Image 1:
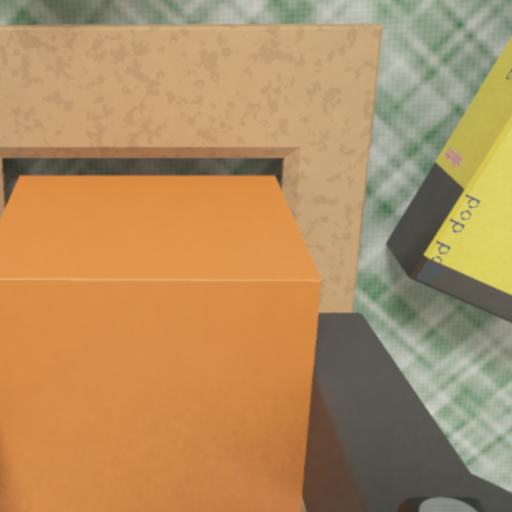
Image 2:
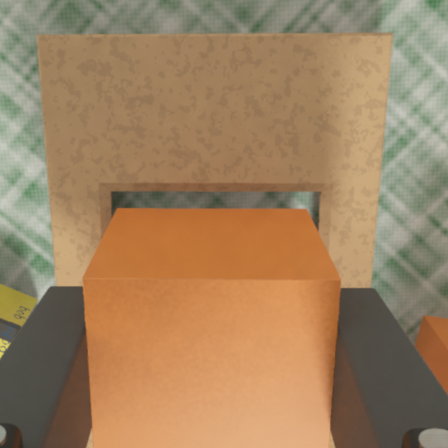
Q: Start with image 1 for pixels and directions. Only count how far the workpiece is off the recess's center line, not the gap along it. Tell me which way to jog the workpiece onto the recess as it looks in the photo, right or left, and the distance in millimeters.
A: Left, 0.7 millimeters
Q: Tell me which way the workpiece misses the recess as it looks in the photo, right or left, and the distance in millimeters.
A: Right, 0.7 millimeters
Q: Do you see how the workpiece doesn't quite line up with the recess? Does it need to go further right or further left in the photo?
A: It needs to go further left.
